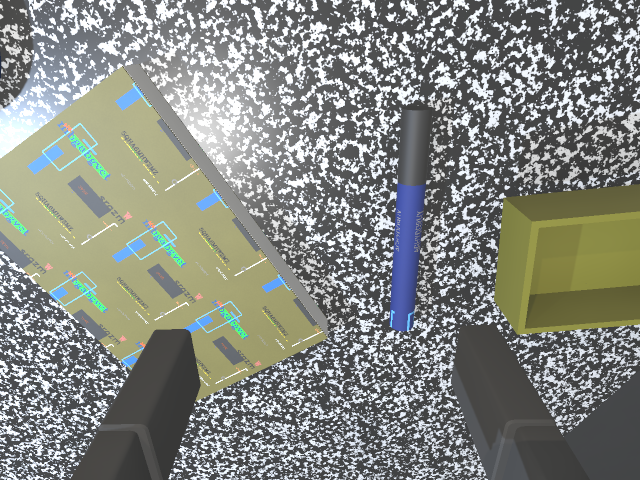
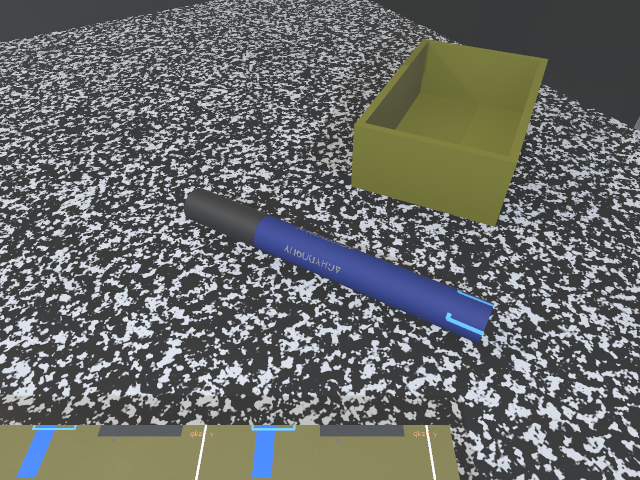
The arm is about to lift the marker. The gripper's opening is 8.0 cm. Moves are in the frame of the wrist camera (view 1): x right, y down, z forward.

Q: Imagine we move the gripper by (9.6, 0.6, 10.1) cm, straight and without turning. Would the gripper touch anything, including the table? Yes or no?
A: No

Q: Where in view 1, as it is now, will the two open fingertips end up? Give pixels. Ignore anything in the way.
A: (423, 317) and (567, 315)

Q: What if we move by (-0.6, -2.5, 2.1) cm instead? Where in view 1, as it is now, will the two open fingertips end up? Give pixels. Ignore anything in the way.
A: (197, 273) and (418, 270)

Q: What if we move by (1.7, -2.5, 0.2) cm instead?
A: (250, 279) and (505, 275)

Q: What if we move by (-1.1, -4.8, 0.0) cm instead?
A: (160, 204) and (418, 200)

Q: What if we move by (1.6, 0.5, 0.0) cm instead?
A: (247, 374) and (505, 371)

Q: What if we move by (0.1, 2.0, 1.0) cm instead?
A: (207, 411) and (447, 408)

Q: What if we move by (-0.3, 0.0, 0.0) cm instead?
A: (187, 358) and (445, 355)

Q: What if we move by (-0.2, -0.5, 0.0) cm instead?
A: (188, 343) and (446, 339)
